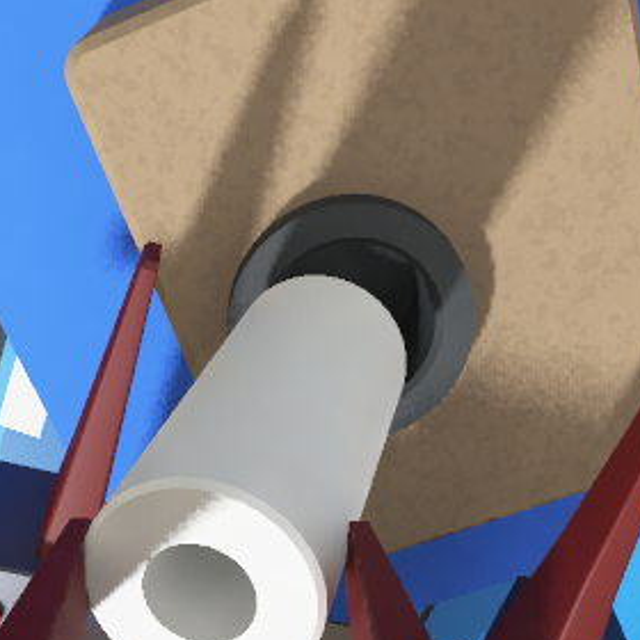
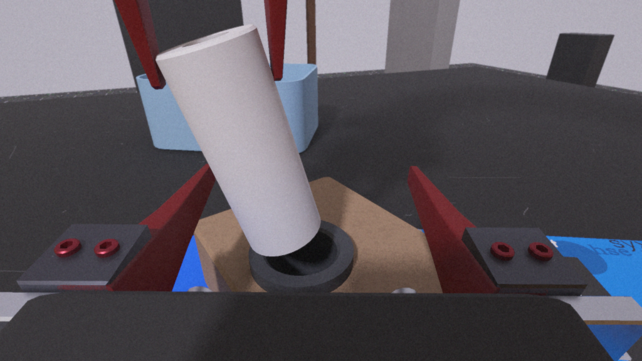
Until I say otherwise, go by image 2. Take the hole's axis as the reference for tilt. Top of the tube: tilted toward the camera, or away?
Toward
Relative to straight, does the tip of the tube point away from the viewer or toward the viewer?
away
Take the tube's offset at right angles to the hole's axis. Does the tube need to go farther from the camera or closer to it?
Farther from the camera, by 1.9 mm.
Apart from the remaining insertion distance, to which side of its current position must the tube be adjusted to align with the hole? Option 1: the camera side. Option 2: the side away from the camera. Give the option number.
2
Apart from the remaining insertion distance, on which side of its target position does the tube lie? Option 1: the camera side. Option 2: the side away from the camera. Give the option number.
1
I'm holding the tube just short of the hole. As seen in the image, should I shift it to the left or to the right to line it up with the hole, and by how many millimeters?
To the right, 5.6 mm
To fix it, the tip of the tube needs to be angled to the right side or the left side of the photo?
It needs to be angled to the left side.
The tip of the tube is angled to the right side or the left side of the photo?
It is angled to the right side.
